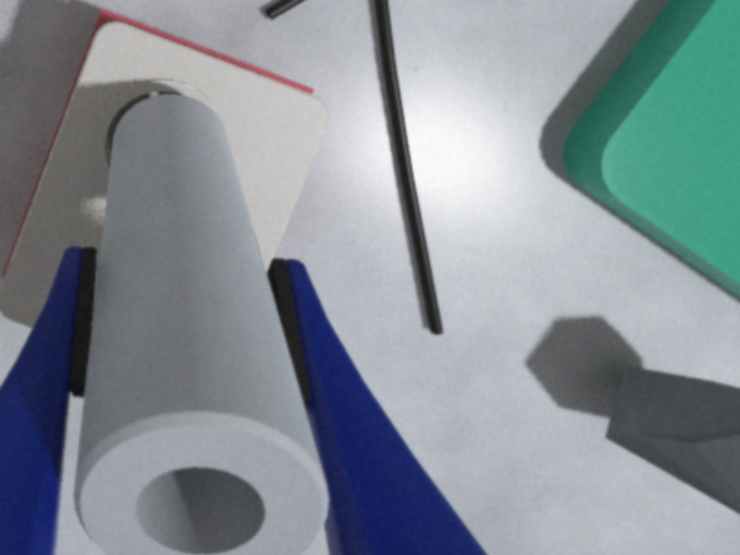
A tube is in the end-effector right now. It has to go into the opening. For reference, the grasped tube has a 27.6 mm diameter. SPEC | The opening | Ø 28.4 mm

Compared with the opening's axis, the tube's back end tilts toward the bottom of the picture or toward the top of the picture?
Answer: down
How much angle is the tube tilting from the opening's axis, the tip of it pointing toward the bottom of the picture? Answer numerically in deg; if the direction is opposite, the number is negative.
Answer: -16
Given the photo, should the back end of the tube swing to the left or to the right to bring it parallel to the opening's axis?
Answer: right
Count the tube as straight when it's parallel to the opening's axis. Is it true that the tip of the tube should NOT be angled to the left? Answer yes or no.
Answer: no
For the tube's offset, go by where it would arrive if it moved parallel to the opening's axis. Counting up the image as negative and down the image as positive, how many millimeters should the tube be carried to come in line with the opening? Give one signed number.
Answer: +1 mm
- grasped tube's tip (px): (170, 147)
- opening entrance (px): (161, 147)
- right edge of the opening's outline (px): (218, 148)
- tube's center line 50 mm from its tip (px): (182, 294)
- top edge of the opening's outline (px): (161, 91)
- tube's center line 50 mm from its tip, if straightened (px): (194, 212)
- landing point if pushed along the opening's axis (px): (168, 142)
